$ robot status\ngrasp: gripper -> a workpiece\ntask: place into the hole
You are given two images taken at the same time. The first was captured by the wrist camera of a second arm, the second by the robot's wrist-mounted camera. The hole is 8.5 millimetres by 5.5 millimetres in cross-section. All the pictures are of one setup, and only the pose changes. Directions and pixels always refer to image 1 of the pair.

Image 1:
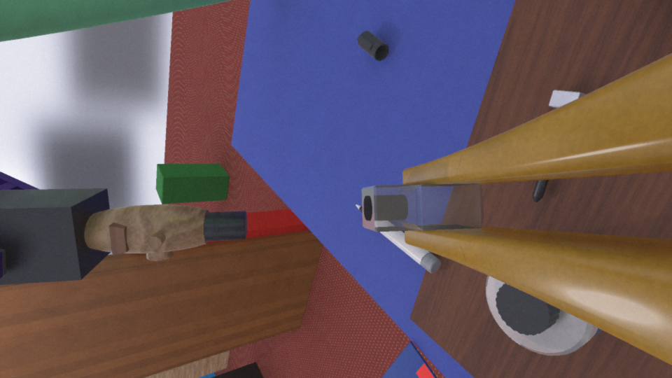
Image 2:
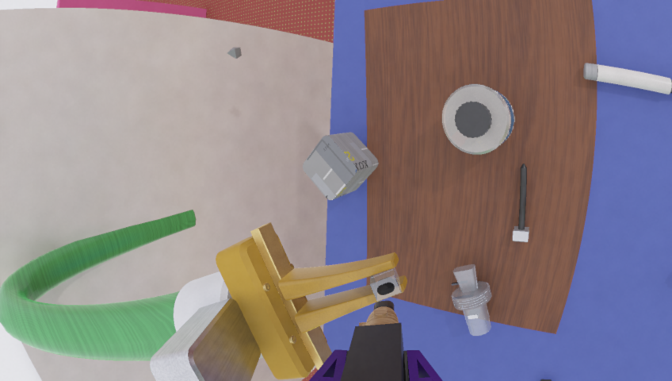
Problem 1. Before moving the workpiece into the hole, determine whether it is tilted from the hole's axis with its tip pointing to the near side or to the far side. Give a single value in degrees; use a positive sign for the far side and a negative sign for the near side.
3
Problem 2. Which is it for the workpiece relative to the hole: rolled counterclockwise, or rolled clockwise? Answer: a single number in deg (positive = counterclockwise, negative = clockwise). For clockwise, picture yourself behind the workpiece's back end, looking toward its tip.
-15
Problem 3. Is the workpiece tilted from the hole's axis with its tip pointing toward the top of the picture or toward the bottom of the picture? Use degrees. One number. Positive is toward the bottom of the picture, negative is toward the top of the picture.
0
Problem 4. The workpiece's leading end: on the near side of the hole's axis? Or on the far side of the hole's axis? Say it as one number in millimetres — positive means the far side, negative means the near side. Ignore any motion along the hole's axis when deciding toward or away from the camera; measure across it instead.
-0.1
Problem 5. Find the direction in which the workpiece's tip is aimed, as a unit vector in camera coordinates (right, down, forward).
[0.98, -0.02, 0.19]

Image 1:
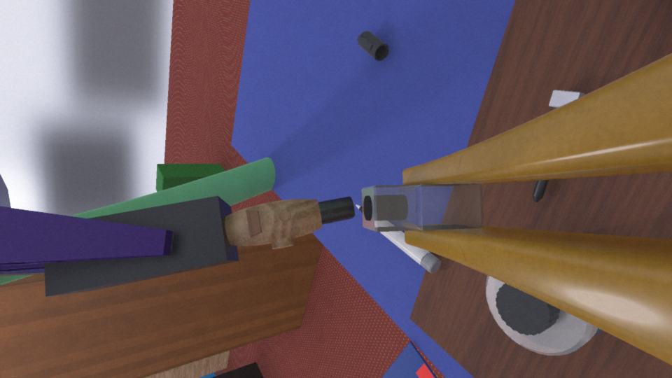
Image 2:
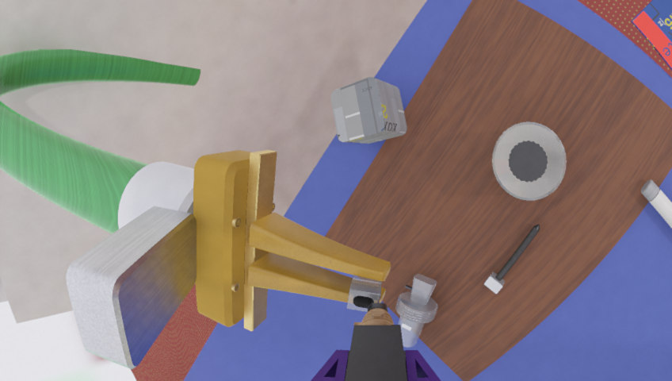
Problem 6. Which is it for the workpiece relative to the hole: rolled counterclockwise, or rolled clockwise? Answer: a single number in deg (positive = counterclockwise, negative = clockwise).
10
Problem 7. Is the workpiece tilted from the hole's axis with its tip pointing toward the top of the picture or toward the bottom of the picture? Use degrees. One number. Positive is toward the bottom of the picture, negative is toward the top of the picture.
-9
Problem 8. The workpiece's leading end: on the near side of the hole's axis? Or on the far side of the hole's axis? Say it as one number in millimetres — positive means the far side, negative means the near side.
5.8
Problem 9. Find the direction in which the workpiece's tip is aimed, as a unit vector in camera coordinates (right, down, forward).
[0.97, -0.18, 0.14]
